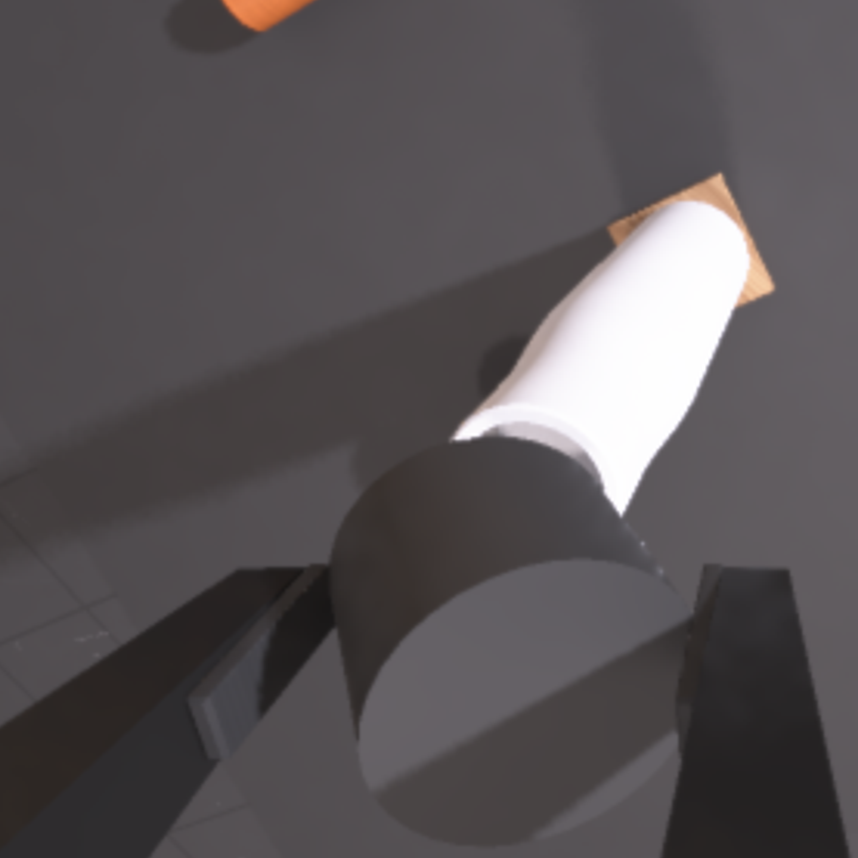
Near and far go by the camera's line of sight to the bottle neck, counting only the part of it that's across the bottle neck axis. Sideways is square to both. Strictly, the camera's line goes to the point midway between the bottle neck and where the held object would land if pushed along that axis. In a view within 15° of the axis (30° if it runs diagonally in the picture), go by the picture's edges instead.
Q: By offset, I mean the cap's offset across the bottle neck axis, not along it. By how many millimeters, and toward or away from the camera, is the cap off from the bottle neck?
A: 9.0 mm toward the camera.
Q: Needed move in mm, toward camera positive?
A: -9.0 mm
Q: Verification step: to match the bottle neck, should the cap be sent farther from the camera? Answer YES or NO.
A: YES
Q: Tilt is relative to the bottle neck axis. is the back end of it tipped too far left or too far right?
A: right
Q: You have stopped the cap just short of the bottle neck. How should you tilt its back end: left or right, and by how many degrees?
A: Left, 26°
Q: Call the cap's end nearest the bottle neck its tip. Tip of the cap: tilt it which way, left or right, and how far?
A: 26° to the right
